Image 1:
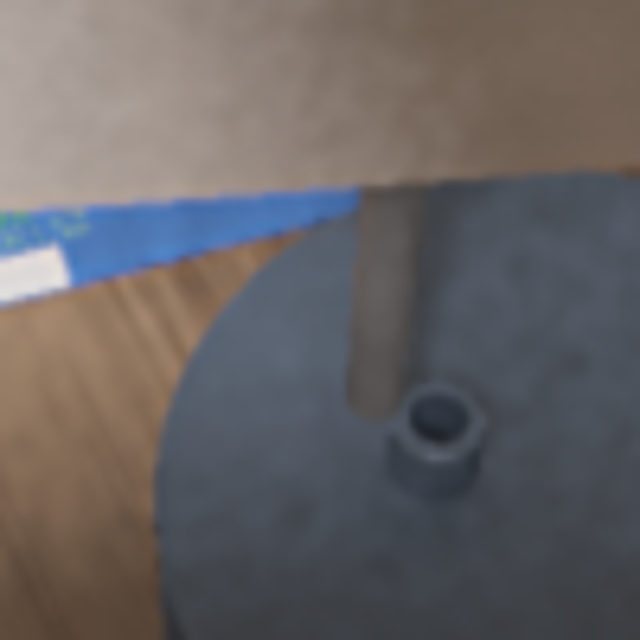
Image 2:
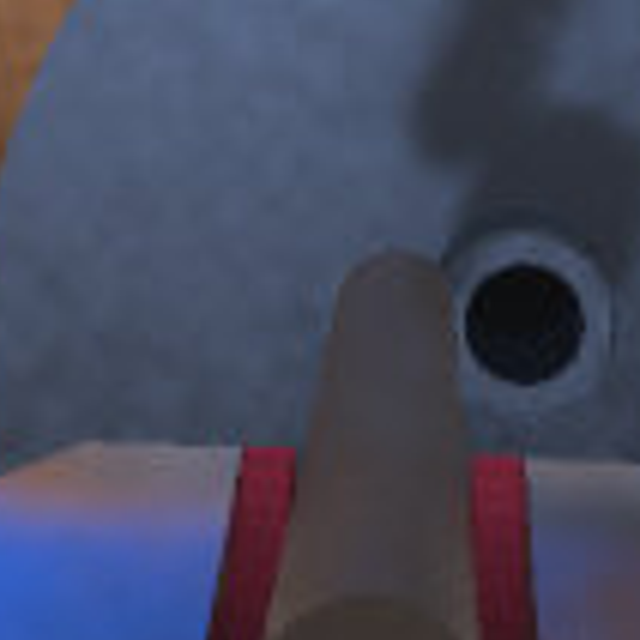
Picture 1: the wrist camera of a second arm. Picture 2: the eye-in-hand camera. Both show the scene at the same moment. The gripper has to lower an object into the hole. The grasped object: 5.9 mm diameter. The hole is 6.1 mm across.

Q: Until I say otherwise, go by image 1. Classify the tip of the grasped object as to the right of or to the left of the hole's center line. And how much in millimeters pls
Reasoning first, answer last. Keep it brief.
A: Tip at (374,396), hole at (438,418)
Gap along the axis ≈ 3.4 mm
Pushed straight in, it lands at (373,415)
Its miss has a component of 65.7 px left
Scale that way ≈ 10.01 px/mm
Offset = 65.7 / 10.01 = 6.6 mm
=> 6.6 mm left
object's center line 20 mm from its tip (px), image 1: (385,274)
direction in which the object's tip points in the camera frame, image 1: [0.05, 0.56, 0.83]
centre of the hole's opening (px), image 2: (524,324)
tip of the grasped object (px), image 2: (395,310)
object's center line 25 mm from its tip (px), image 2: (389,395)
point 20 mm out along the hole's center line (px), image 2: (539,390)
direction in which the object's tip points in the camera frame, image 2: [-0.01, 0.06, 1.00]
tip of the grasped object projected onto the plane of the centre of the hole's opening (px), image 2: (396,300)
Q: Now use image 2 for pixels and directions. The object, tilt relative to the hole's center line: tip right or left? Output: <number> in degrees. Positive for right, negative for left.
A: 0
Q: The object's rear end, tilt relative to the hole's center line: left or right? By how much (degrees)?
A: 0°
